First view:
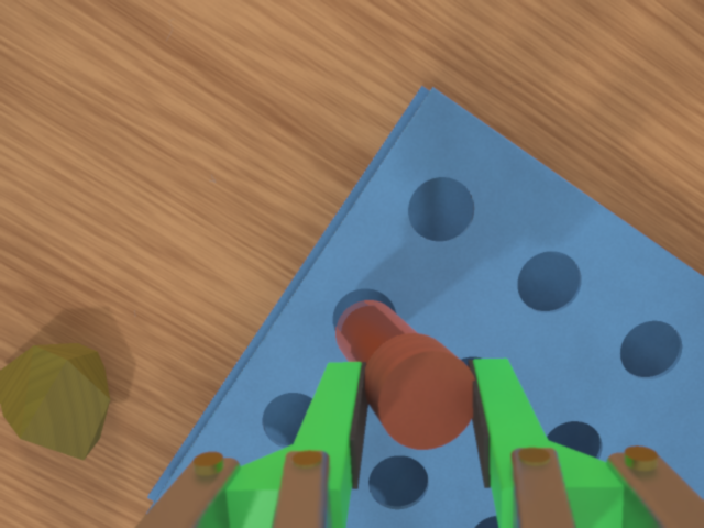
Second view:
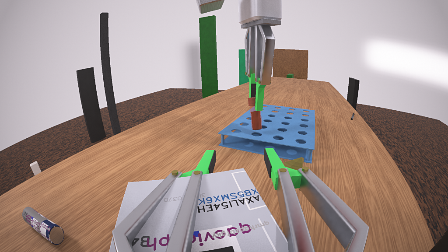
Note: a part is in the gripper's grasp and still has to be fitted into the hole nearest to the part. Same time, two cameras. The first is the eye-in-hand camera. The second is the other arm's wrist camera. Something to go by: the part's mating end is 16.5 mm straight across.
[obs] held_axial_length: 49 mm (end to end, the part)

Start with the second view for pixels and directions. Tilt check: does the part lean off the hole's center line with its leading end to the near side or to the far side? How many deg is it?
Near side, 10°
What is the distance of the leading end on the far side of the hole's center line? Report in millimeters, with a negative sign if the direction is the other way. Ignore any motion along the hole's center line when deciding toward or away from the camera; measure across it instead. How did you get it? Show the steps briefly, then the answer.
The second view: leading end at (257, 128), hole at (256, 134)
The first view: leading end at (366, 330), hole at (364, 319)
Let g be the gap along the axis, d the offset away from the second view's camera, and s the offset to the right in the second view
s ≈ 0.1 mm
In the second view it looks 8.1 mm out along the axis: 0.92 g + 0.4 d = 8.1
In the first view it looks 0.0 mm across the axis (right is positive): 0.9 d - 0.43 s = 0.0
Solving: g = 8.8 mm, d = 0.0 mm
Final answer: 0.0
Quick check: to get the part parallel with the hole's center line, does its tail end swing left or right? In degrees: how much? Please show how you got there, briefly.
Leading end at (257, 128)
30 mm back along its center line: (255, 109)
If it were straight, that would be at (257, 110)
The difference has a component of 2.3 px left
At about 0.65 px/mm, that's 2.3 / 0.65 = 3.5 mm
Its tail end leans asin(3.5 / 30) = 7° that way, so its leading end points right
Final answer: Right, 7°
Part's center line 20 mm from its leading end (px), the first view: (387, 354)
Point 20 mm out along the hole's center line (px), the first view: (368, 346)
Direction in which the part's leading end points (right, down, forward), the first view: [-0.22, -0.18, 0.96]
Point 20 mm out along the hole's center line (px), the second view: (257, 122)
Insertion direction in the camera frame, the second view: [0.03, 0.93, 0.35]
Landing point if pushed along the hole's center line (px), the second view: (256, 134)
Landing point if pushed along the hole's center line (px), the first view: (364, 319)
